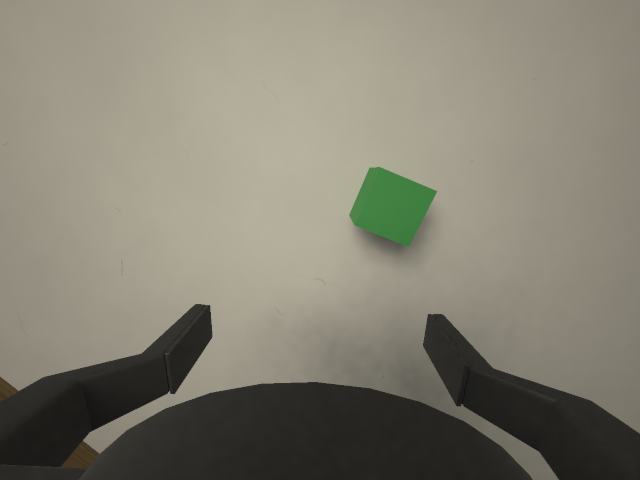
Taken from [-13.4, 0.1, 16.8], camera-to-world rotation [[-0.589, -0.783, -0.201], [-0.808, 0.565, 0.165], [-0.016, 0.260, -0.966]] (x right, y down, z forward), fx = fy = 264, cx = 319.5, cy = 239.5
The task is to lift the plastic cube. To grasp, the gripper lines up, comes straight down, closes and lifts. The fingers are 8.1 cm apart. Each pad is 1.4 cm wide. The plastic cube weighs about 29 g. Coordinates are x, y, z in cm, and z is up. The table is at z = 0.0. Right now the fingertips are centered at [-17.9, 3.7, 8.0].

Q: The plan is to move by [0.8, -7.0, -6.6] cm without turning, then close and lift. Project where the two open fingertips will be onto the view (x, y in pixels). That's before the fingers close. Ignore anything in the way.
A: [341, 183] and [483, 189]

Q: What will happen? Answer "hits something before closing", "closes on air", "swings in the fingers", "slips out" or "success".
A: success
